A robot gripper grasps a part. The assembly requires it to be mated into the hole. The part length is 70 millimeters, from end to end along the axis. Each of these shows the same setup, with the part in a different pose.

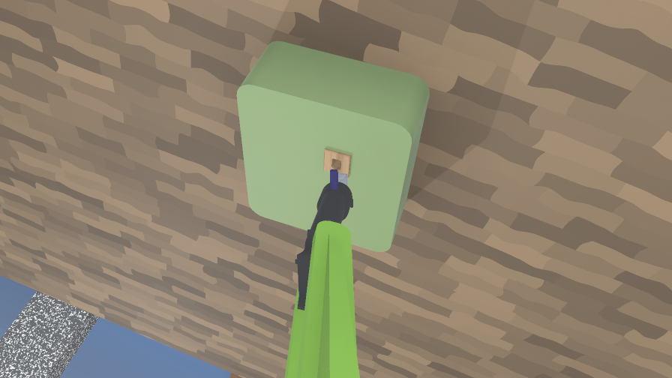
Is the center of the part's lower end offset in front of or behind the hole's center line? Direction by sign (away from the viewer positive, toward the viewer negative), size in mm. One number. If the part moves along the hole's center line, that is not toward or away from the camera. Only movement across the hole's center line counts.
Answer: -9
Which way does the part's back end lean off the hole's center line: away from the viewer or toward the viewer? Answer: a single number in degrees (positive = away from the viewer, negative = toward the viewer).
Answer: -27
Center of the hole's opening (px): (336, 164)
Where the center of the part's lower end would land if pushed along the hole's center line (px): (353, 155)

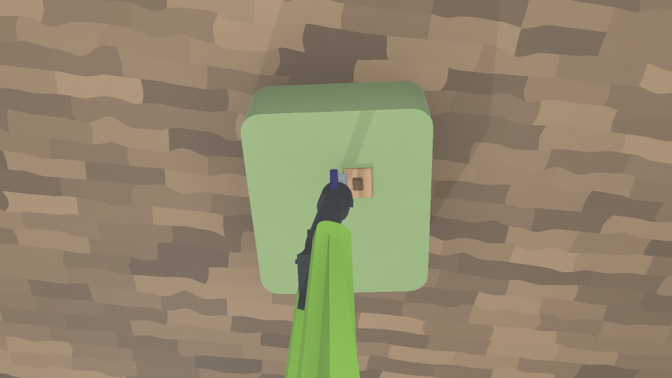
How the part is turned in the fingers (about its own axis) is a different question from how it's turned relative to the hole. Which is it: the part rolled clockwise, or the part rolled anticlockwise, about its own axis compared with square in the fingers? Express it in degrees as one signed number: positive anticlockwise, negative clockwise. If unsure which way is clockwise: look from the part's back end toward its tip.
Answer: 17
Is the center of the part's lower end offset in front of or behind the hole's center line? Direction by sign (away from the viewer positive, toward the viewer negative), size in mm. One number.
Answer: -2
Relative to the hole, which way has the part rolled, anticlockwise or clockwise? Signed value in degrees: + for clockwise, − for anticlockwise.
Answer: 1
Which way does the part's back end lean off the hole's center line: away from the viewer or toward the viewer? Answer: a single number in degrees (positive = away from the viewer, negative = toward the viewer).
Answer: -6
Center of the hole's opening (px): (357, 184)
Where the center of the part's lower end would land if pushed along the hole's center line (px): (342, 178)

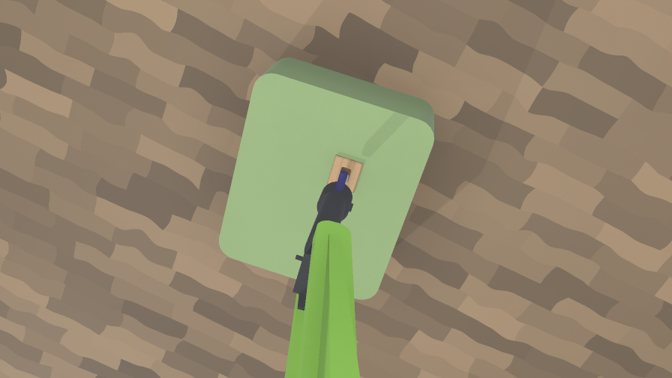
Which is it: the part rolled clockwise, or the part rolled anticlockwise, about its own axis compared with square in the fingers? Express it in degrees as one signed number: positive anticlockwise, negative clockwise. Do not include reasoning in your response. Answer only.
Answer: 0
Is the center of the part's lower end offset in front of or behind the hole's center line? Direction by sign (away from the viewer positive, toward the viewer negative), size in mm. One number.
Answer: 0
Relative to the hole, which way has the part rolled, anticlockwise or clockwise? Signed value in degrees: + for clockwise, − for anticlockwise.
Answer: 0
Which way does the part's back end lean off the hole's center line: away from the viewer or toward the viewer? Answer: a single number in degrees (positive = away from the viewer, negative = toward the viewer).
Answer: 0
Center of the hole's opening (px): (344, 174)
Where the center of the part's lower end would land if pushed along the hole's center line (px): (344, 174)

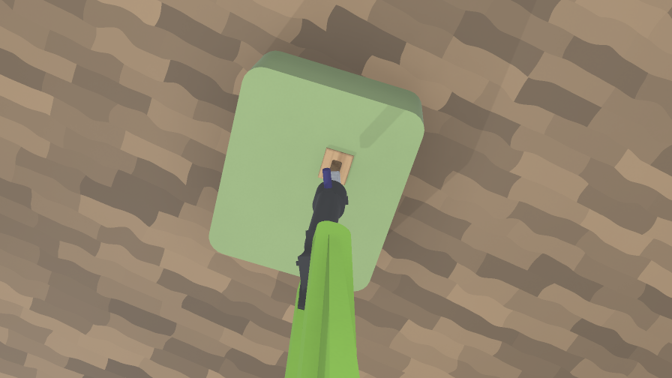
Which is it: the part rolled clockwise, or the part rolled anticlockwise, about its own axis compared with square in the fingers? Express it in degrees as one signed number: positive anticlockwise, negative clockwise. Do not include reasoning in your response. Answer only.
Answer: 21
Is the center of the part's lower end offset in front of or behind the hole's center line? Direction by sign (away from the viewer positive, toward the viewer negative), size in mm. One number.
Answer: 1
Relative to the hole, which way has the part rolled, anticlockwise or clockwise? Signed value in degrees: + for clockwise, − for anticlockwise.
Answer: -21
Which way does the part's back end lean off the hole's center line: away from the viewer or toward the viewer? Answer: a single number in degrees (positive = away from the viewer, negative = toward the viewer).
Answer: 0
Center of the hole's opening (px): (335, 167)
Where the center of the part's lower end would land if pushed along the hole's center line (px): (337, 171)

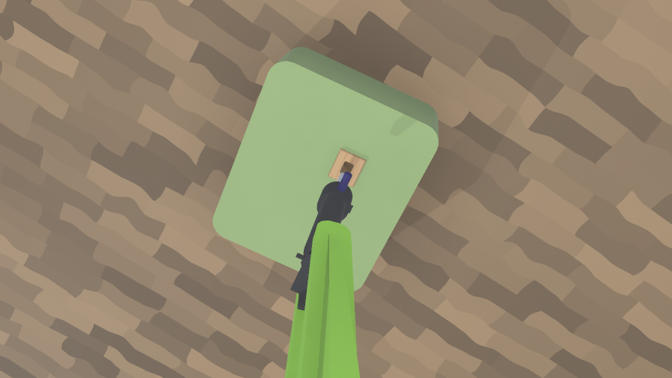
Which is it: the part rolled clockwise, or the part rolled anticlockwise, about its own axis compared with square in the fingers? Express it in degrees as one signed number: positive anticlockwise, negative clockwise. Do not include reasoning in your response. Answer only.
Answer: -7
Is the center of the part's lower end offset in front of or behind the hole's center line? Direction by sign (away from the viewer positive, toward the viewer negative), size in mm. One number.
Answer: 0
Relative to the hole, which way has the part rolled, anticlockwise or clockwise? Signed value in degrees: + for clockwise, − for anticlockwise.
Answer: 0
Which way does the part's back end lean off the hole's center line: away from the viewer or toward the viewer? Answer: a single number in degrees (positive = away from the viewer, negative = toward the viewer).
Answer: 0
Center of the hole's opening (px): (346, 168)
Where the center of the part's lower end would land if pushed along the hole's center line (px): (346, 169)
